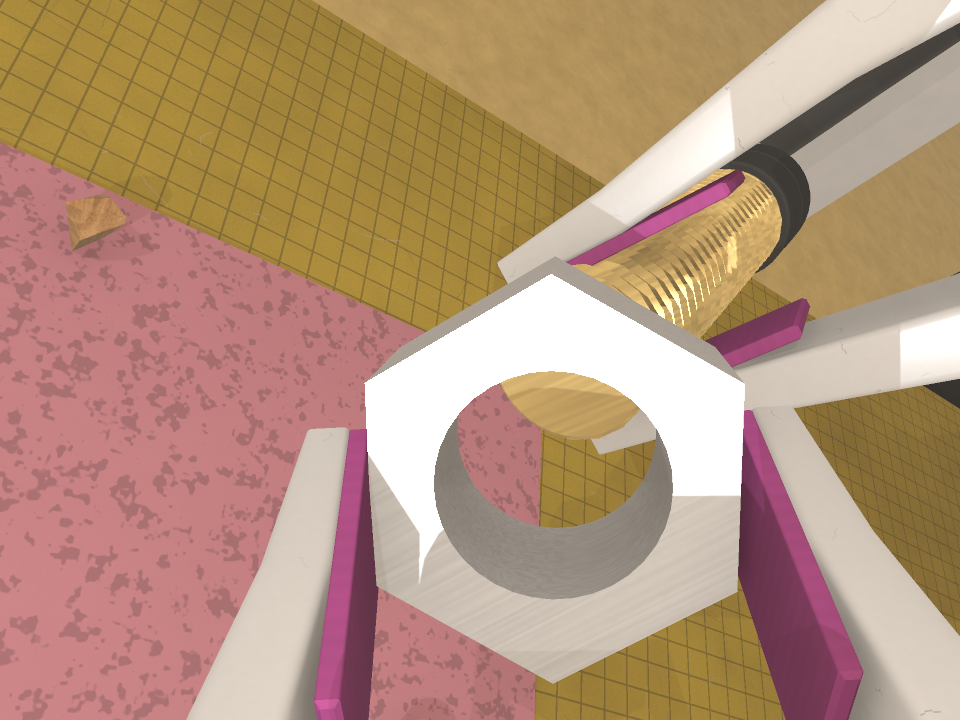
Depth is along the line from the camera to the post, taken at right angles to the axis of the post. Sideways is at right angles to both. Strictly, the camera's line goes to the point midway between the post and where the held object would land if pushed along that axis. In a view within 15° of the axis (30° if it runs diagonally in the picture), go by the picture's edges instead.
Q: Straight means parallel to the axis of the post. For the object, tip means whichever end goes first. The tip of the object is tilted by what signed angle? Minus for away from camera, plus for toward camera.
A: -22°
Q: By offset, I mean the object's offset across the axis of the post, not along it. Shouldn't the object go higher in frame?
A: Yes
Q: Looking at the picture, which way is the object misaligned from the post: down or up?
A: Down
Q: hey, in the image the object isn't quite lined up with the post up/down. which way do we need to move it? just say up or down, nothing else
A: up
